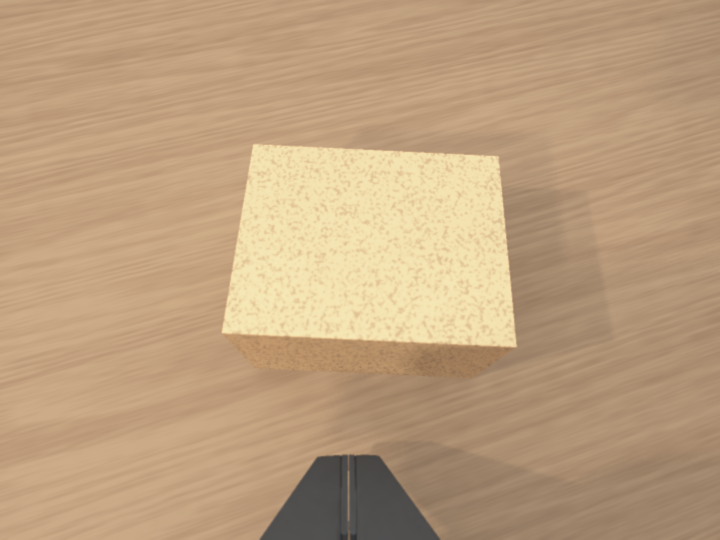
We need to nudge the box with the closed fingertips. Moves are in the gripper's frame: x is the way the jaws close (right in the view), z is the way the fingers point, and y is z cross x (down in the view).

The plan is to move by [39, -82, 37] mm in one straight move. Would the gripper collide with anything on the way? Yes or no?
Yes

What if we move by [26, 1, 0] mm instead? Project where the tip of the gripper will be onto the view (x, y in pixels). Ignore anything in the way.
[450, 462]
